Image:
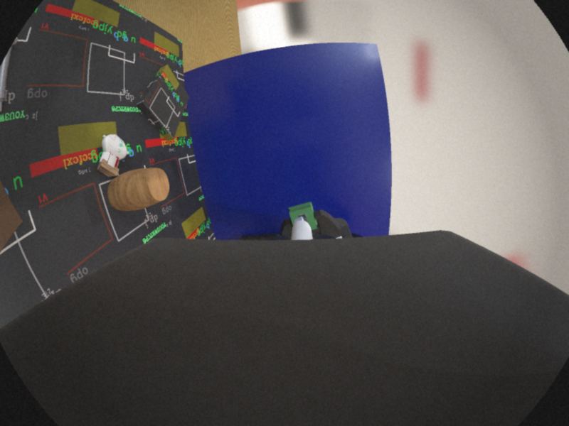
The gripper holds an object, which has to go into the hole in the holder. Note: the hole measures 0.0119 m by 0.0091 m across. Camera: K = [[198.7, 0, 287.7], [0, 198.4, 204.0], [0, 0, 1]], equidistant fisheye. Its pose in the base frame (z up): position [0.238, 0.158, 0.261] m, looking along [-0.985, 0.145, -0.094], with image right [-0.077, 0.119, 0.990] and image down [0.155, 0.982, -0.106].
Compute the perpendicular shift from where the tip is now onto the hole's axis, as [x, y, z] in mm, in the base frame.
[0.0, 3.1, 1.3]
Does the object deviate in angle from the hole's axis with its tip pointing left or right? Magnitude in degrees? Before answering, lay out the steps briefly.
Tip at x=301, y=223
30 mm back along its center line: x=301, y=235
If it were straight, that would be at x=301, y=235
The difference has a component of 0.0 px right
At about 1.51 px/mm, that's 0.0 / 1.51 = 0.0 mm
Its rear end leans asin(0.0 / 30) = 0° that way
Final answer: 0°
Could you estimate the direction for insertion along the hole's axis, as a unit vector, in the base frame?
[-1.00, 0.00, -0.02]
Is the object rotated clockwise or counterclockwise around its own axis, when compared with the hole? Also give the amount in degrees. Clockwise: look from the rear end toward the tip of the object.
Counterclockwise, 13°
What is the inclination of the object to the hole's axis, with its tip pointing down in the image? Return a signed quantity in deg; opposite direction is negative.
-1
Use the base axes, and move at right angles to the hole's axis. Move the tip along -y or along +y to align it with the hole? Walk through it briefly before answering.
Move right ≈ 1.7 mm, along [-0.02, 0.12, 0.99]
Move down in the image ≈ 2.9 mm, along [0.00, 0.99, -0.12]
y: 1.7 × 0.12 + 2.9 × 0.99 = 3.1 mm
Final answer: +y
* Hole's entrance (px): x=303, y=220
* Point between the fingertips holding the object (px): x=302, y=239
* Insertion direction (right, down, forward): [0.06, -0.15, 0.99]
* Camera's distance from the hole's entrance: 18.4 cm
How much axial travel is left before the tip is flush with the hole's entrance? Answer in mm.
Unclear from nearly end-on: probably 14 to 34 mm. A look from the side would help.
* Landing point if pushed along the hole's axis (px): x=301, y=217
